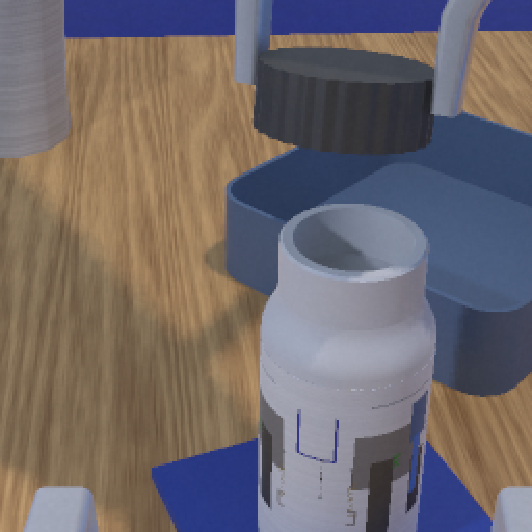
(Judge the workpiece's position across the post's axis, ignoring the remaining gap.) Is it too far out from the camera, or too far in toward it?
Too far in toward the camera, 2.1 mm.
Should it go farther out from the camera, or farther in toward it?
Farther out from the camera, 2.1 mm.
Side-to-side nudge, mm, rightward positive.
5.2 mm
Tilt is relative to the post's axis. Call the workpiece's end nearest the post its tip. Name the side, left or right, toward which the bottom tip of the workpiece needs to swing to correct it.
right
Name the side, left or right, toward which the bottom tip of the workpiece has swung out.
left
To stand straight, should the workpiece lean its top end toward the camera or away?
toward
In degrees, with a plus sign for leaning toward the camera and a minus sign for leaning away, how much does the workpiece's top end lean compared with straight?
-12°
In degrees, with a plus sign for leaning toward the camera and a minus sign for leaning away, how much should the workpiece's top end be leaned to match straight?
+12°
